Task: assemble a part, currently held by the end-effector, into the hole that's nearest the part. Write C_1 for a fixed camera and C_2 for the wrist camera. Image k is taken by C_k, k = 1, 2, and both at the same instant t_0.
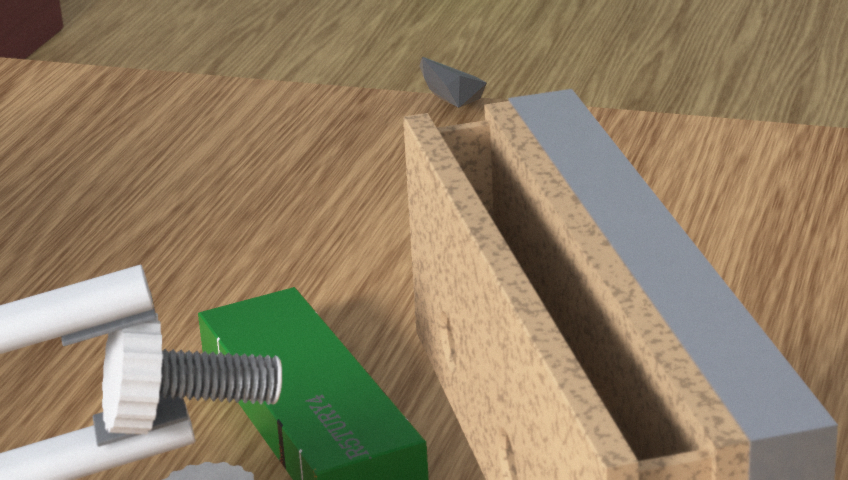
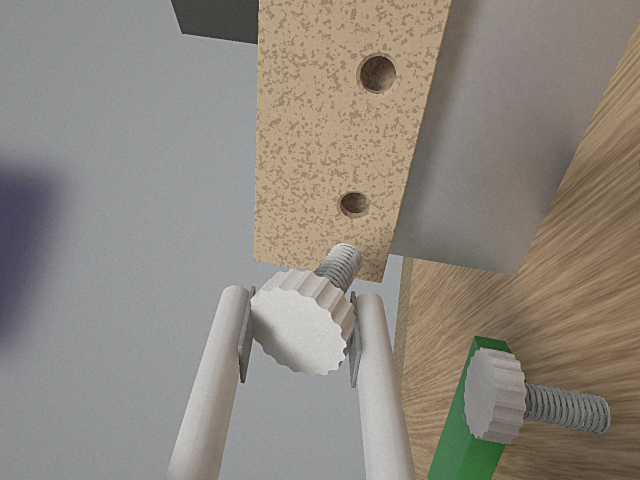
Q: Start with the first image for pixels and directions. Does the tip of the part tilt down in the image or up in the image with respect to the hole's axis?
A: Down
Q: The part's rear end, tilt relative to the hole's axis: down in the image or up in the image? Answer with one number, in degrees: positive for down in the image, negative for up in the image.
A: -13
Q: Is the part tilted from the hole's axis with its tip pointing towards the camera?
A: No
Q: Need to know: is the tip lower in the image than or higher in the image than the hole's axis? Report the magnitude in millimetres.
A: 2.1 mm lower
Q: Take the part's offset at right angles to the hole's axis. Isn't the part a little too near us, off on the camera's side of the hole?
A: Yes
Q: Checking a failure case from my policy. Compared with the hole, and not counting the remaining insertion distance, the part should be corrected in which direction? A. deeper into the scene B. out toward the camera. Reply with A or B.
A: A
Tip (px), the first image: (276, 380)
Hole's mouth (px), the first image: (448, 342)
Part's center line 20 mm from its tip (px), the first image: (194, 375)
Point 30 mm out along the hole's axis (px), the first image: (328, 362)
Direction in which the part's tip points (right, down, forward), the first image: [0.95, 0.08, 0.31]
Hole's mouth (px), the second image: (354, 207)
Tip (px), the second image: (347, 257)
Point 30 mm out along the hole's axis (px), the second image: (348, 244)
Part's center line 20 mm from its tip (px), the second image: (323, 291)
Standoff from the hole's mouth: 43.5 mm
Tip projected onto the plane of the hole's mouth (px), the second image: (356, 199)
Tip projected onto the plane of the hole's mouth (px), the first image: (451, 350)
